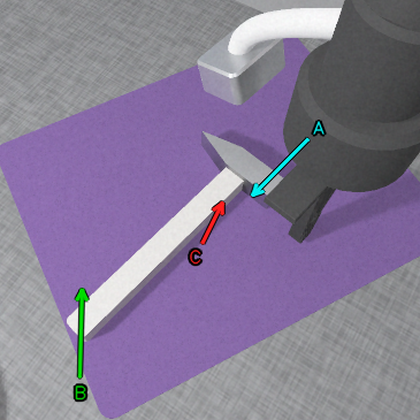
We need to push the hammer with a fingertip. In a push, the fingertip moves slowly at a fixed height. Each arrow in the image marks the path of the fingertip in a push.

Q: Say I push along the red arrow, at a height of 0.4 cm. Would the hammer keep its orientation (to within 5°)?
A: No
